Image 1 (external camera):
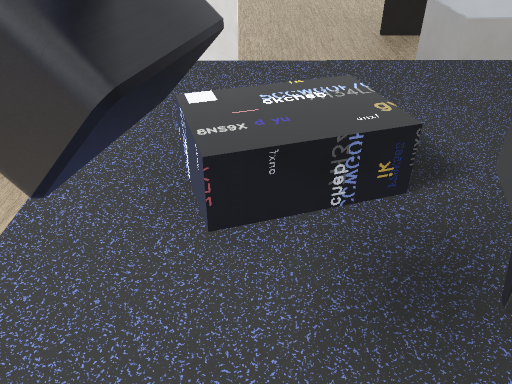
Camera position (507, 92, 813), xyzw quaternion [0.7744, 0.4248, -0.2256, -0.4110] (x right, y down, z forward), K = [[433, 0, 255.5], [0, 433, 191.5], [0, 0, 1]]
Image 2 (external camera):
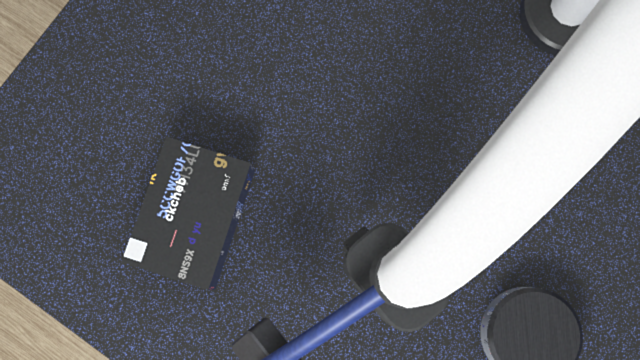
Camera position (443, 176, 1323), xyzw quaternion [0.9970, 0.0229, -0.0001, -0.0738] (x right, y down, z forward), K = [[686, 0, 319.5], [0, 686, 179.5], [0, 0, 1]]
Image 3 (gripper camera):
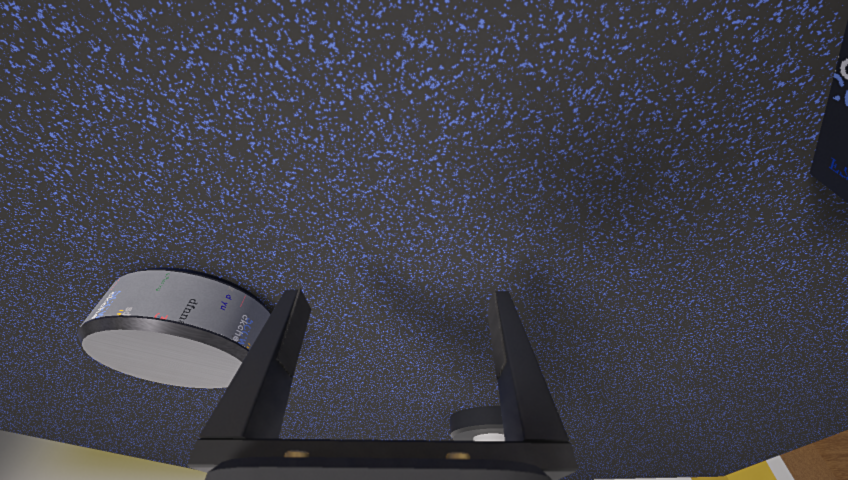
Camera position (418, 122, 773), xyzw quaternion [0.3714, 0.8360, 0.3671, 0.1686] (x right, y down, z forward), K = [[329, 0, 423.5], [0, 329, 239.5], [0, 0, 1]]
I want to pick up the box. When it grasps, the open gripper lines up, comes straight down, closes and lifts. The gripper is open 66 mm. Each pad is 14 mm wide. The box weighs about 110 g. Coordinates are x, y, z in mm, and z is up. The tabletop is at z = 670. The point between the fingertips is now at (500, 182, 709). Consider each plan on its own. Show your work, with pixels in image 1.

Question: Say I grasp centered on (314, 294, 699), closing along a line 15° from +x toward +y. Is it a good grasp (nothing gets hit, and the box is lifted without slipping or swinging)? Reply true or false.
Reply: Open fingertips: (316, 93) and (402, 119)
Their height above the table: 29 mm
Way in: clear.
The fingers overlap it by 16 mm from their tips.
They meet a corner or a slope.
That's too steep for friction to hold.
Answer: false

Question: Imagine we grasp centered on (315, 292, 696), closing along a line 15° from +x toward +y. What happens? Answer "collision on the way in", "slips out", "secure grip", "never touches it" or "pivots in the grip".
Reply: Open fingertips: (314, 97) and (400, 124)
Their height above the table: 26 mm
Way in: clear.
The fingers overlap it by 18 mm from their tips.
They meet a corner or a slope.
That's too steep for friction to hold.
Answer: slips out
